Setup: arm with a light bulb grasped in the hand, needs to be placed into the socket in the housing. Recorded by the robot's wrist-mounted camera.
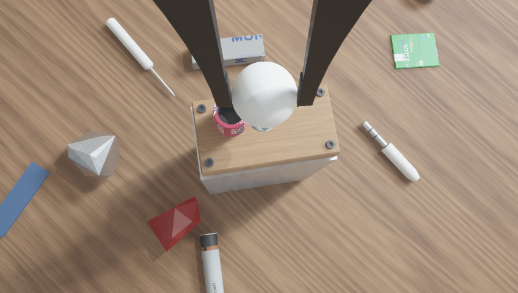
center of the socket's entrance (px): [231, 111]
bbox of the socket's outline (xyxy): [217, 98, 244, 124]
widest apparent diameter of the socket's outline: 27 px
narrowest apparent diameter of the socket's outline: 26 px
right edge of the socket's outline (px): [244, 111]
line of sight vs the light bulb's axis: 20°
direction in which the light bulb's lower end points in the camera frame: [-0.02, 0.28, 0.96]
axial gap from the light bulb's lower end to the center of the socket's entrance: 14.7 mm
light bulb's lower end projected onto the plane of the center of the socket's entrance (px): [260, 126]
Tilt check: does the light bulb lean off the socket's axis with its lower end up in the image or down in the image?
down
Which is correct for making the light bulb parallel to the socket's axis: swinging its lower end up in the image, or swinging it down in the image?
up
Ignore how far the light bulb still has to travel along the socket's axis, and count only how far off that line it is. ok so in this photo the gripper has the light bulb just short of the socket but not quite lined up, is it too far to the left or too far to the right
too far to the right
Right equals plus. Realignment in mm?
-15.8 mm
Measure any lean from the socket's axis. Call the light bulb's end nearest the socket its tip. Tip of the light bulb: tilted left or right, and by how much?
Right by 2°
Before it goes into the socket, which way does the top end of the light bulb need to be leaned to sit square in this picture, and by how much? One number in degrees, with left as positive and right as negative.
-2°
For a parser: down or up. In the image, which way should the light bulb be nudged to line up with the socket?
up
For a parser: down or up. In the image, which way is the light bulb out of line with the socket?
down
